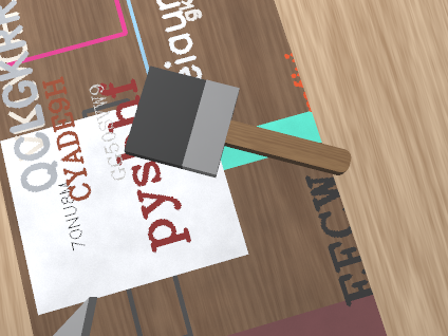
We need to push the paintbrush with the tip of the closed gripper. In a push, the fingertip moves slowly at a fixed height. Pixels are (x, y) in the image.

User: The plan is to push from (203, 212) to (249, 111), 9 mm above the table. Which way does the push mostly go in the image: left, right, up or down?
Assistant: up

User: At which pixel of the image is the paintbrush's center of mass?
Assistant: (215, 129)

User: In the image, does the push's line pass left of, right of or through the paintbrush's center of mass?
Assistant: Right of it

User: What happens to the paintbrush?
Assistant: It slides, and turns counterclockwise by about 40° (seen from above).
